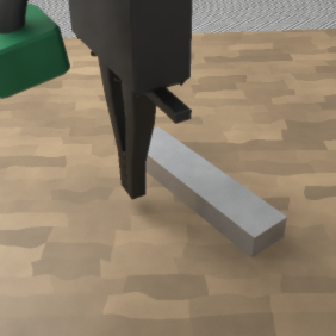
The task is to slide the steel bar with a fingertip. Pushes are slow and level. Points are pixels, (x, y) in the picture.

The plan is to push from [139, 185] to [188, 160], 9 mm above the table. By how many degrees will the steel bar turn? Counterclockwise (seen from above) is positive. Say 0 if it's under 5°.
-26

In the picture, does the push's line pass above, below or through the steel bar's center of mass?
Above it

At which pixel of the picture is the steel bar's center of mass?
[199, 184]

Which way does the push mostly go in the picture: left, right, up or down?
right
